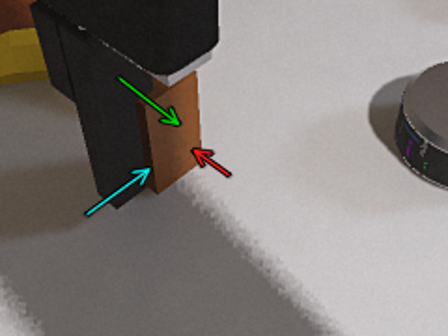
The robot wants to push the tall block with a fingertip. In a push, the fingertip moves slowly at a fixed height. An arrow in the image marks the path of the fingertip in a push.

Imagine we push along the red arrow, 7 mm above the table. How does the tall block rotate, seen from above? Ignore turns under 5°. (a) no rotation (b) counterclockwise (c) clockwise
b
